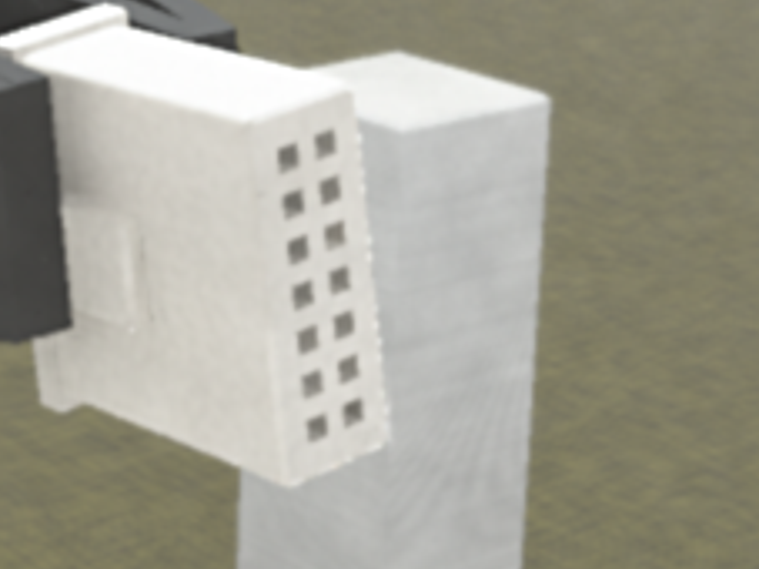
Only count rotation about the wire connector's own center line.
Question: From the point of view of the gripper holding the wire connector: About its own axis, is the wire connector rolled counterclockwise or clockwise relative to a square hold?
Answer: Clockwise

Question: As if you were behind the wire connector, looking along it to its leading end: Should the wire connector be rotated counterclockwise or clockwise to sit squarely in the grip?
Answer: Counterclockwise

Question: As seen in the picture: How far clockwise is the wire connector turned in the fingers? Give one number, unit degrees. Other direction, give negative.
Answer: -3
